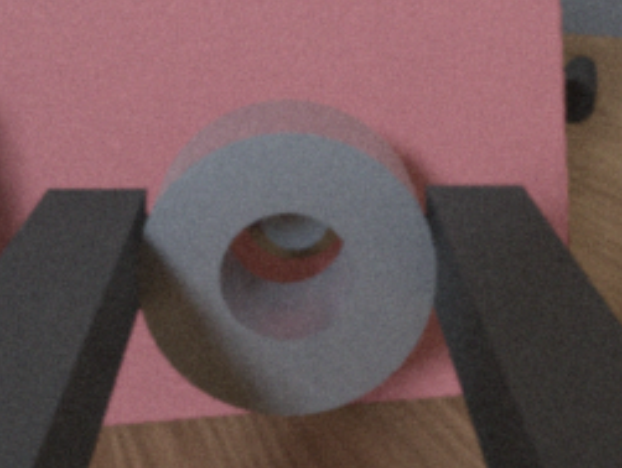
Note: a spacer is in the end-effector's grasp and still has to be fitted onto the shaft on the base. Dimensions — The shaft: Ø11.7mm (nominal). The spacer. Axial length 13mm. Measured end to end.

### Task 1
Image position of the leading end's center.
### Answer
(286,227)
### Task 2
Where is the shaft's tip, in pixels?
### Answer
(294,216)
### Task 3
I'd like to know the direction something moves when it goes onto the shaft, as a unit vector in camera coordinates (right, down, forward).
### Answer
[-0.03, -0.15, 0.99]
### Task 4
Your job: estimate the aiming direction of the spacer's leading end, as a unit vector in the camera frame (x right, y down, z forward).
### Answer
[-0.03, -0.16, 0.99]
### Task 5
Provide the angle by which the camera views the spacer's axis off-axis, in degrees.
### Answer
21°
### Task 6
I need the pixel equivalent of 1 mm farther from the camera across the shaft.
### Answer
8.6
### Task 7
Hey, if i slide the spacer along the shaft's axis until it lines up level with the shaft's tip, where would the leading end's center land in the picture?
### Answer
(286,221)
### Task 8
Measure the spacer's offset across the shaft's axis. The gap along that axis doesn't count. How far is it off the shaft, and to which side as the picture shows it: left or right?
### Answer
0.9 mm to the left
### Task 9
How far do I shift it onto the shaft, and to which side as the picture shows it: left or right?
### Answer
0.9 mm to the right
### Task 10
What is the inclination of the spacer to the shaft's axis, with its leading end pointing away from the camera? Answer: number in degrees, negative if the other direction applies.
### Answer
0
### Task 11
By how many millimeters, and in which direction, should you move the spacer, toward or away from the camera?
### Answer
0.6 mm toward the camera
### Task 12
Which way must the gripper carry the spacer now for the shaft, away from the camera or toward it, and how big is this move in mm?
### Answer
Toward the camera, 0.6 mm.
